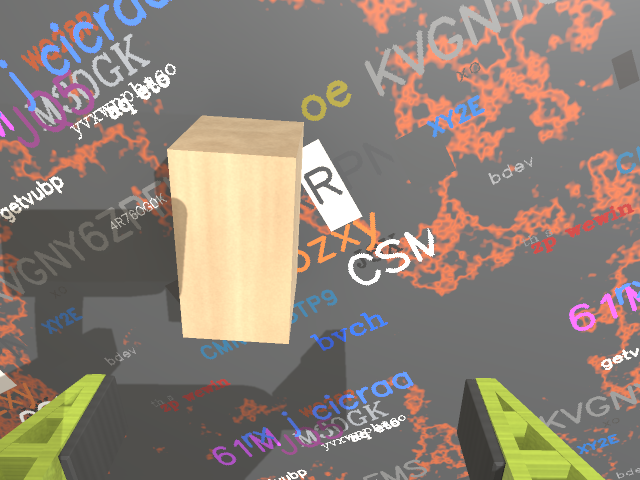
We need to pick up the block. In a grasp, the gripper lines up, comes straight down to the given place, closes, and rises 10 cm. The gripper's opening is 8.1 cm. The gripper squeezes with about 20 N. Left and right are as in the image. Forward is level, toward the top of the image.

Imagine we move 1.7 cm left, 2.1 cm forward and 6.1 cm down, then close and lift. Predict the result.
It's held firmly, and lifts cleanly.

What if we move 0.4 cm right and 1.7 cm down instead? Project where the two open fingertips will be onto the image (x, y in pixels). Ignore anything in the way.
[162, 354] and [461, 356]

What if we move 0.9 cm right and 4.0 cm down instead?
[199, 306] and [458, 307]

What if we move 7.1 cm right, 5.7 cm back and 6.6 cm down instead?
[380, 385] and [579, 387]

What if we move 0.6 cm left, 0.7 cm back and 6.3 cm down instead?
[174, 286] and [399, 287]

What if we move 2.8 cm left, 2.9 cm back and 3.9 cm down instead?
[98, 377] and [337, 380]

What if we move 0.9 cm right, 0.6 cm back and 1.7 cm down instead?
[180, 372] and [474, 374]
